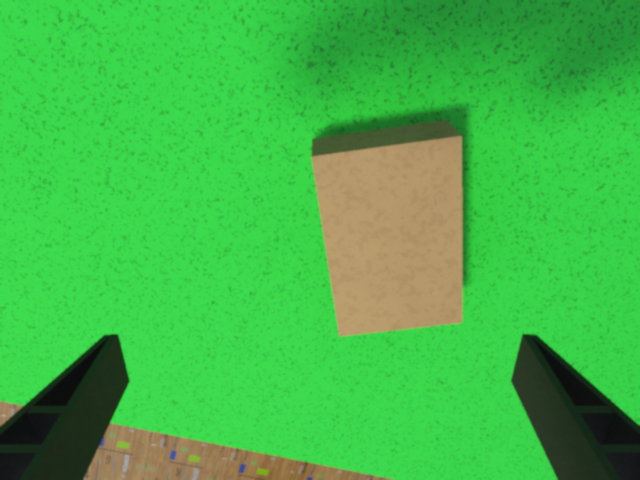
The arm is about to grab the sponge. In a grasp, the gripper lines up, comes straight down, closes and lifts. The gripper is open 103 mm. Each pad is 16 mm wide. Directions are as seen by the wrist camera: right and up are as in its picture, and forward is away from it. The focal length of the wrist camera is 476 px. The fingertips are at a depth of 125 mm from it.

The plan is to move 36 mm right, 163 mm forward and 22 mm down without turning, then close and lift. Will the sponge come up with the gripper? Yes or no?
No

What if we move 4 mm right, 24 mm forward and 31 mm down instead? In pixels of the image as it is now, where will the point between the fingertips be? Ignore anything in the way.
(333, 438)

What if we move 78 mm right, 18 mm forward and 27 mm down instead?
(579, 432)

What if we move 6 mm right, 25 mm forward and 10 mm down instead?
(338, 370)
